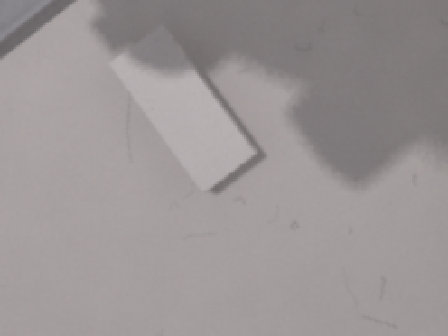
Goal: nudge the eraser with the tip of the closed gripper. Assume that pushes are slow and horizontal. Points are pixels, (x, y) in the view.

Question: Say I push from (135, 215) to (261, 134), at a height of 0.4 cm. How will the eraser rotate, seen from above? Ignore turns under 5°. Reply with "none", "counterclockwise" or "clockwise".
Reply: counterclockwise
